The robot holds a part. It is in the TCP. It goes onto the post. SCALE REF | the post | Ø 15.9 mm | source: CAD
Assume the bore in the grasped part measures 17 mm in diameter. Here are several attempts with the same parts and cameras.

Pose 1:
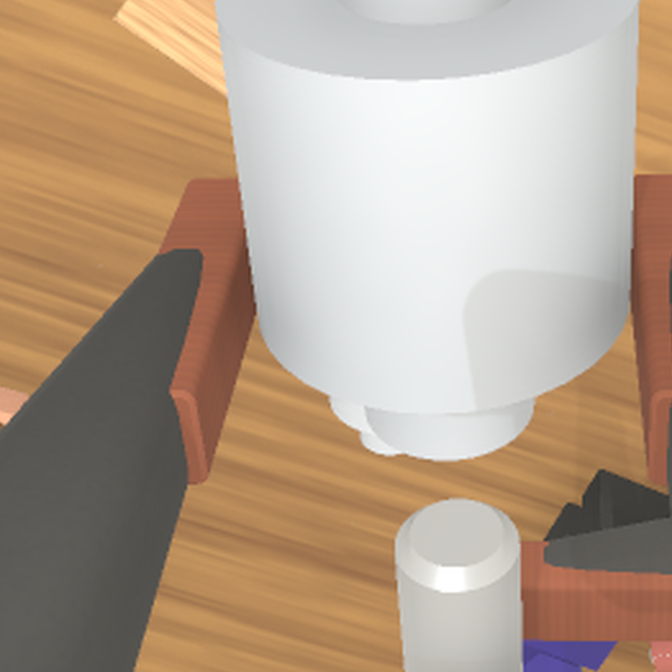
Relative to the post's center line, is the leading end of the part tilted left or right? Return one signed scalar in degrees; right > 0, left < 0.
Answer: 0.0
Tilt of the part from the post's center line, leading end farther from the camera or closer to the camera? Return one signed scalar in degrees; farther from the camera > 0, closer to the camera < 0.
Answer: 0.0
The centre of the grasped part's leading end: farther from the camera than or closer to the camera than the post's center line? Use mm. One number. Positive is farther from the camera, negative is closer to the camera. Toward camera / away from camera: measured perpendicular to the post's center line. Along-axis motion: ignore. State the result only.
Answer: 0.0
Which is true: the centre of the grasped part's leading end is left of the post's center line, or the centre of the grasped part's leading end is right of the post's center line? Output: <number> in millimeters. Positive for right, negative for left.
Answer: 0.0

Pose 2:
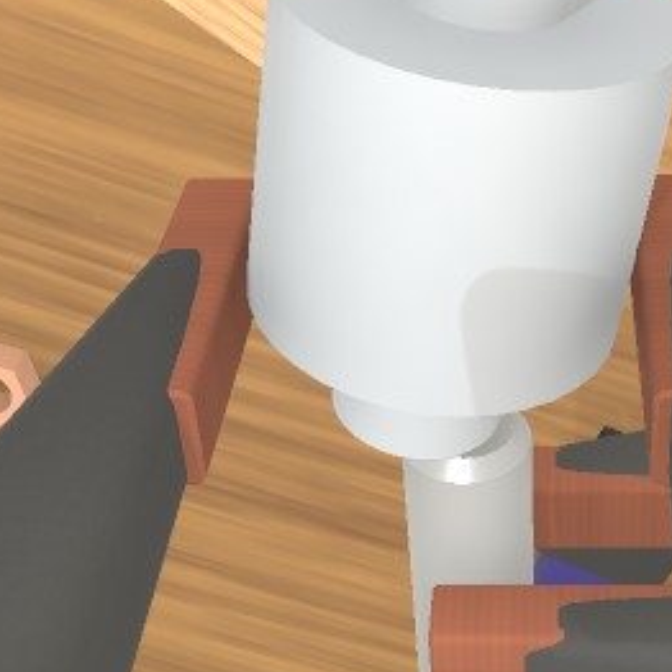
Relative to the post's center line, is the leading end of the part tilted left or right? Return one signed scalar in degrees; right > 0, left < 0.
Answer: -10.1
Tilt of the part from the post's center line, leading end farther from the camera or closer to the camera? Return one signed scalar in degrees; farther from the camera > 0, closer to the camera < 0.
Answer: 0.8
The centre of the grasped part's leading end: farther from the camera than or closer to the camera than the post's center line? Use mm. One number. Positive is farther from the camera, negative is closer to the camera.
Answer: -1.4
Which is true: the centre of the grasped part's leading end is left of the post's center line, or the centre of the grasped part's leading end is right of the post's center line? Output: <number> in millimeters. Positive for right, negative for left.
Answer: -5.7

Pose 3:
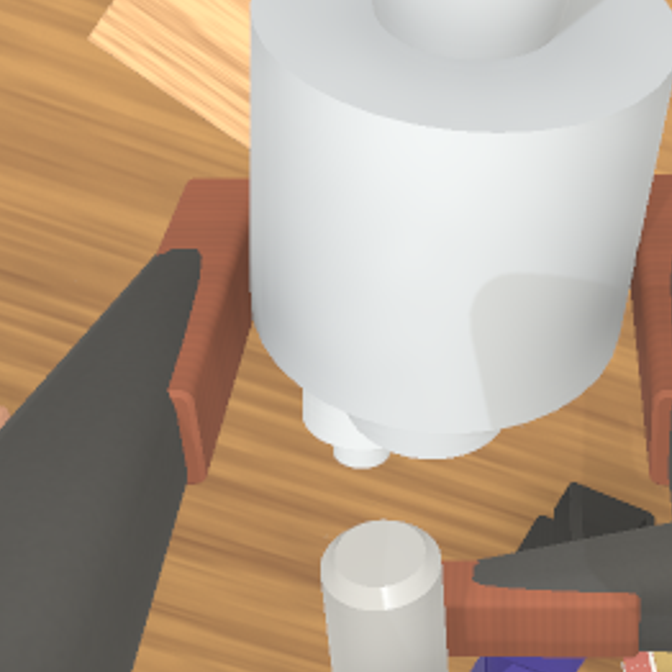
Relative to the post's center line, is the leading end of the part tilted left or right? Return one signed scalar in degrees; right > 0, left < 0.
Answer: -6.6
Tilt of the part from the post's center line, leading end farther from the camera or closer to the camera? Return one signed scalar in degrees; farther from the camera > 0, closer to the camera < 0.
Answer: 6.8
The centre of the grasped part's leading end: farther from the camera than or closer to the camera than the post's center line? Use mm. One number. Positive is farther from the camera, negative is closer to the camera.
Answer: -1.7
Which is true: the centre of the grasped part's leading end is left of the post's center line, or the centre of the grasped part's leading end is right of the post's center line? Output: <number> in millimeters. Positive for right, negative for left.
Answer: 7.3

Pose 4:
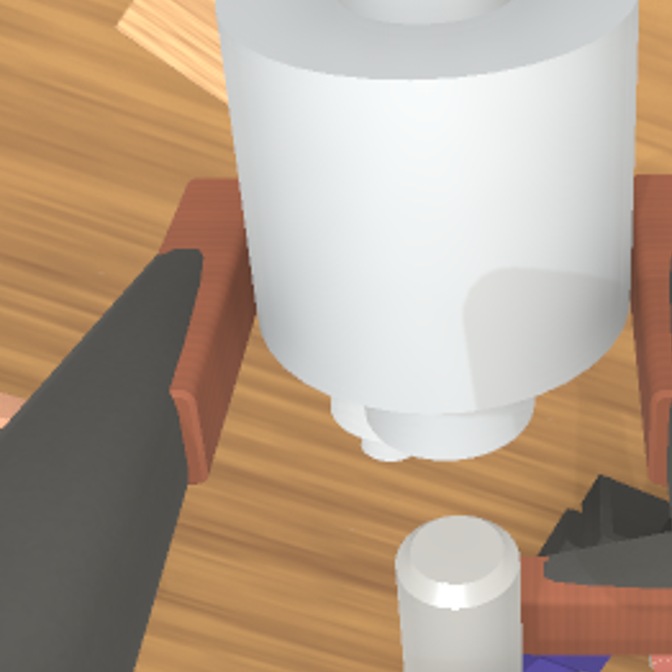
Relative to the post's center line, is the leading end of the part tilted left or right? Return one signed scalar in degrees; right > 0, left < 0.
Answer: 0.0
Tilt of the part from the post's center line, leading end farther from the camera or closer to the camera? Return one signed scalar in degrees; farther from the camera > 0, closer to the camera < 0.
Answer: 0.0
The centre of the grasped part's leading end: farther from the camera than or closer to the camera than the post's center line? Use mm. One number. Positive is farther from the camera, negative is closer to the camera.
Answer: 0.0
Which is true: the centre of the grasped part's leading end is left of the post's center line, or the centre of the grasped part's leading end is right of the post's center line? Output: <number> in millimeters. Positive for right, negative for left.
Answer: 0.1

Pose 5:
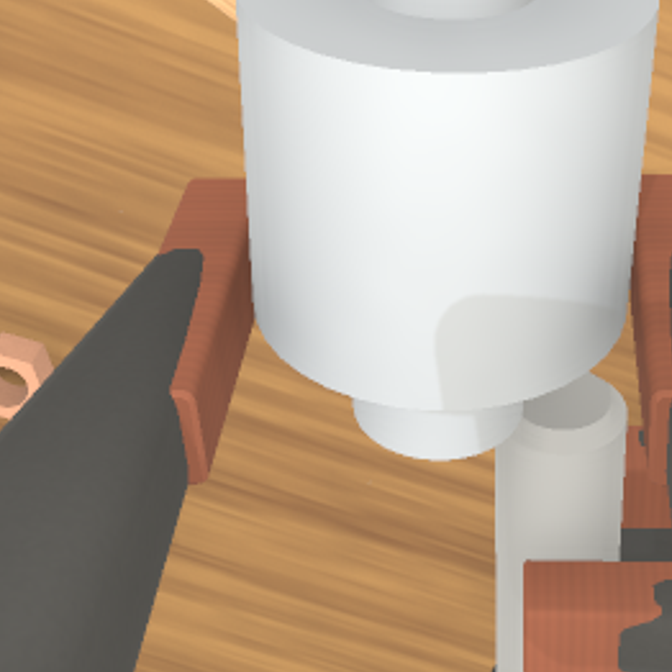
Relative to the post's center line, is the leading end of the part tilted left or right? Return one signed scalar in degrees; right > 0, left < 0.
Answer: -2.5
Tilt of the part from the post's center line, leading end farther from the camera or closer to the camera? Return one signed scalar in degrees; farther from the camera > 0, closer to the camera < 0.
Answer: -0.6
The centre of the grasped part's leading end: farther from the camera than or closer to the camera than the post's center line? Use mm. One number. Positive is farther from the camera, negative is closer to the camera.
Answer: -2.2
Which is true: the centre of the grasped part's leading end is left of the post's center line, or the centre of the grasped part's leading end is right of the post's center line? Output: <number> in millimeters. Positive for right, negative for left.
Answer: -14.6

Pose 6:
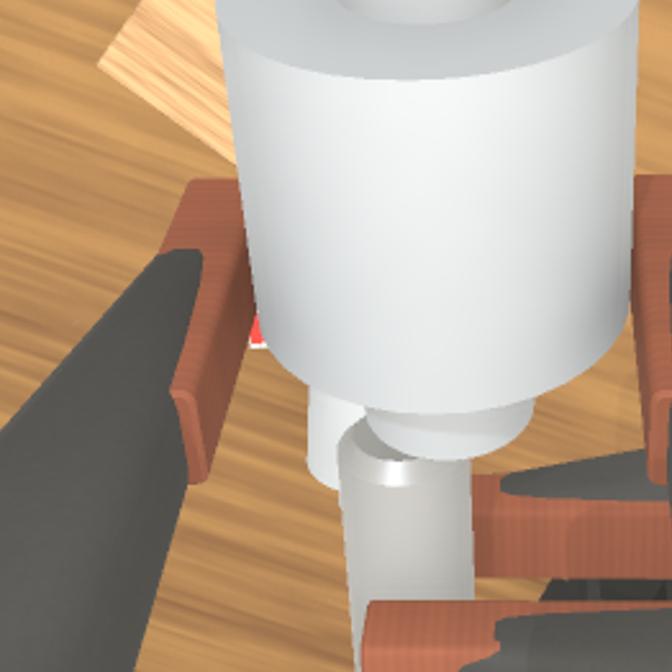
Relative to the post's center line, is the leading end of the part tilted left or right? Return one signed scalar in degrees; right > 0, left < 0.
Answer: 0.6
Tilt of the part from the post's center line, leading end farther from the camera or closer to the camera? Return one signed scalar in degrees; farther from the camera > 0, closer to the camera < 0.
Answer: 6.3
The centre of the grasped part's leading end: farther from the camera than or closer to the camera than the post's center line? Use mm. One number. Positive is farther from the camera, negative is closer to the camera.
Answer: -0.5
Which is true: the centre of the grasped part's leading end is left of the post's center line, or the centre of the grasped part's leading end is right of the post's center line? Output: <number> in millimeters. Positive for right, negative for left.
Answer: 5.8

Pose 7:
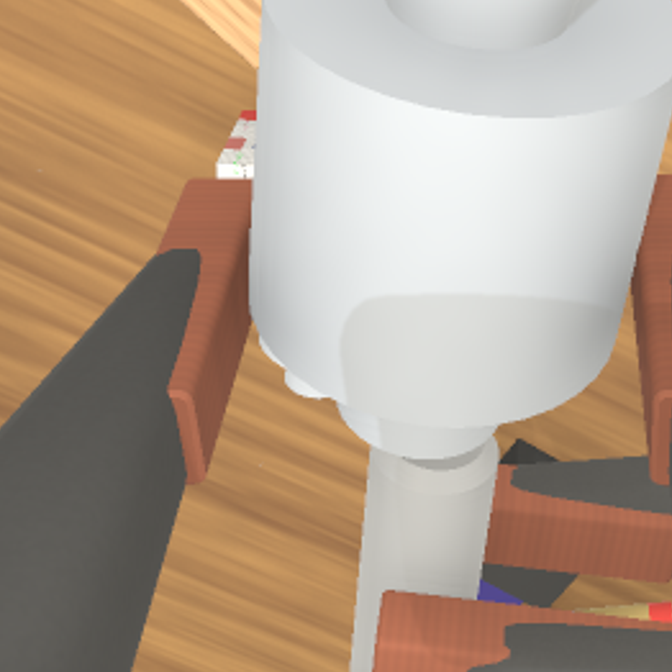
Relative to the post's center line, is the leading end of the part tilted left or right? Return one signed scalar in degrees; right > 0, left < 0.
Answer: -1.4
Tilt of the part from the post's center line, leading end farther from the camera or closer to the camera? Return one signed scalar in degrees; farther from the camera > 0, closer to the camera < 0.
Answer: 3.2
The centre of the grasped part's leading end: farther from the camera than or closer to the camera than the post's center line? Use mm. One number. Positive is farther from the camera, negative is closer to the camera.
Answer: -1.2
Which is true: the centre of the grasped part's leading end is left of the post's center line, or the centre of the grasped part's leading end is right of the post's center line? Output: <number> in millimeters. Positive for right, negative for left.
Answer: -2.6

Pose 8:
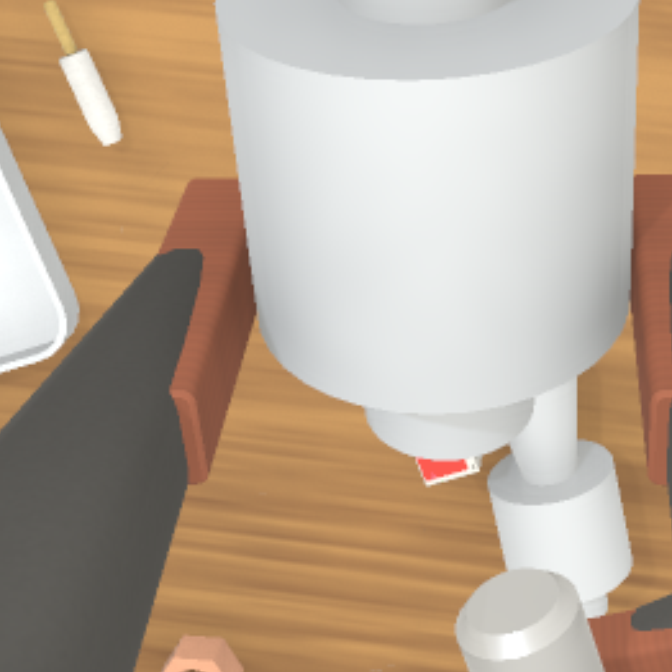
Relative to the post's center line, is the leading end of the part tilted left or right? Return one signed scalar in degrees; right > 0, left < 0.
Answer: -12.8
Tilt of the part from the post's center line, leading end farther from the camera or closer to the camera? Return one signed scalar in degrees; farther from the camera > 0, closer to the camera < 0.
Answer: 12.4
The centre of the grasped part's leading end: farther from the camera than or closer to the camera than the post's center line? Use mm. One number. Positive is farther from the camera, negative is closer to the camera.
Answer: 3.2
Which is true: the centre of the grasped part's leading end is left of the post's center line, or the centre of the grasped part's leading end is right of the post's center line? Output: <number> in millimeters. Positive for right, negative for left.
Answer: 0.9
